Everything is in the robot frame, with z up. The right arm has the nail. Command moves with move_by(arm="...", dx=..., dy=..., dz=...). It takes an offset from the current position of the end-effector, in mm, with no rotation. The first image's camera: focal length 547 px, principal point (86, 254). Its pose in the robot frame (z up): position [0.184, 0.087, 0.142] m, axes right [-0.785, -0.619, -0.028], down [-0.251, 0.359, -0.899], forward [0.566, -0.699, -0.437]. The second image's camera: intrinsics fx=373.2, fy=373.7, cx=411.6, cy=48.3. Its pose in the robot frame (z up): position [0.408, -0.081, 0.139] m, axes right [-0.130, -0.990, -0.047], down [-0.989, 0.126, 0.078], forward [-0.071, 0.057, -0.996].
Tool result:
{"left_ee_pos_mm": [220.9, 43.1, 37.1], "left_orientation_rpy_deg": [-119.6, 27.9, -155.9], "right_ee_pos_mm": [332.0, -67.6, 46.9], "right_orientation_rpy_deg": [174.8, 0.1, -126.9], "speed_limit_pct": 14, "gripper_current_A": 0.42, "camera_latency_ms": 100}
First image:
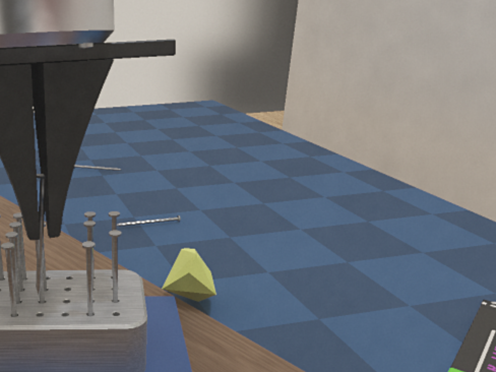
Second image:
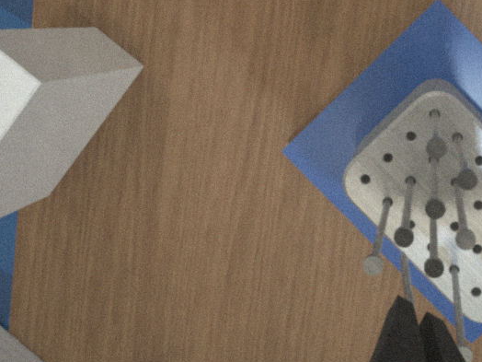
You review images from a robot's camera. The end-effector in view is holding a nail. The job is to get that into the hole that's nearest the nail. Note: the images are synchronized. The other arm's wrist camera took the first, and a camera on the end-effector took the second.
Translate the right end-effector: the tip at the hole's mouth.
move_by(arm="right", dx=1.9, dy=-1.9, dz=-12.2)
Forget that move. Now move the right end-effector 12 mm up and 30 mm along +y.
move_by(arm="right", dx=0.0, dy=30.0, dz=12.0)
